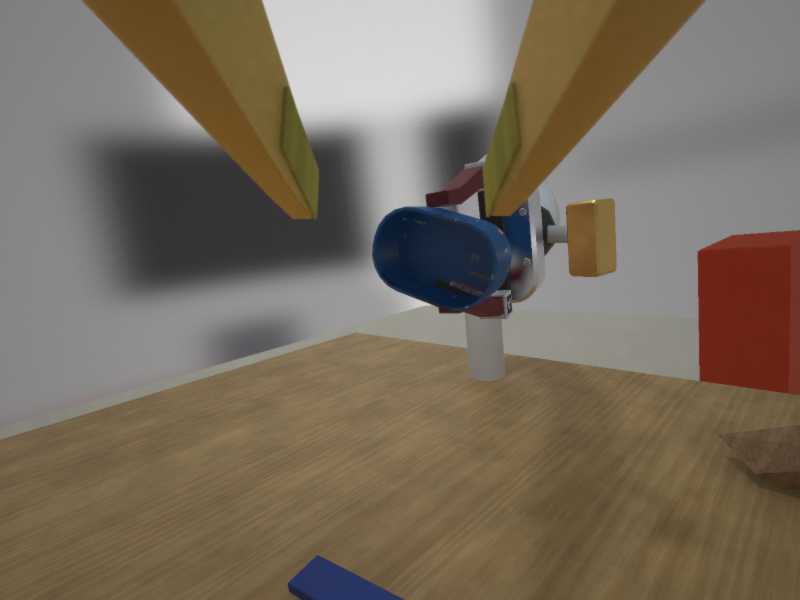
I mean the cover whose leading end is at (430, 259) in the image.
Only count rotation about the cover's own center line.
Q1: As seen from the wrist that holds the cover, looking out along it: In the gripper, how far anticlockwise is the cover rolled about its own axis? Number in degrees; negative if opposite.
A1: 23
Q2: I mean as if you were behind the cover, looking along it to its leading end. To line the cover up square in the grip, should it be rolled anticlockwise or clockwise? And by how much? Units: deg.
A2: clockwise, 23°
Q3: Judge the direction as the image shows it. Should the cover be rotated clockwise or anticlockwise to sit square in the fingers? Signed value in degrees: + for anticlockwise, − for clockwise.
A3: 23
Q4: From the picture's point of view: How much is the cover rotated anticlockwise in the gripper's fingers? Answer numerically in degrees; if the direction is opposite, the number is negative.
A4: -23
